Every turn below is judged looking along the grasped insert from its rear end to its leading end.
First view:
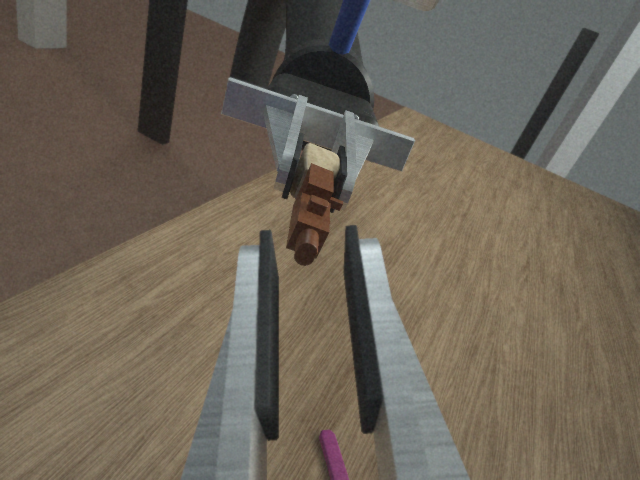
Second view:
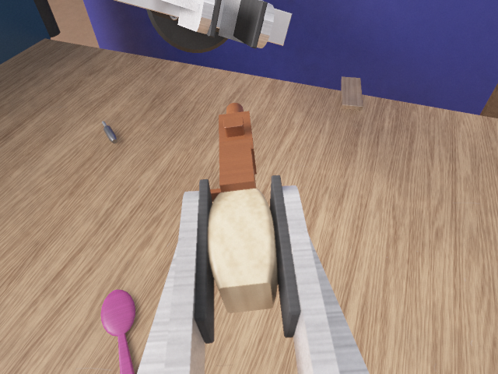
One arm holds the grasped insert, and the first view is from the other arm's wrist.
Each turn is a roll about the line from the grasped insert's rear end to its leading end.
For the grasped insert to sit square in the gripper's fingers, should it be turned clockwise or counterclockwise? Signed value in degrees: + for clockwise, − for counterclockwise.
4.9
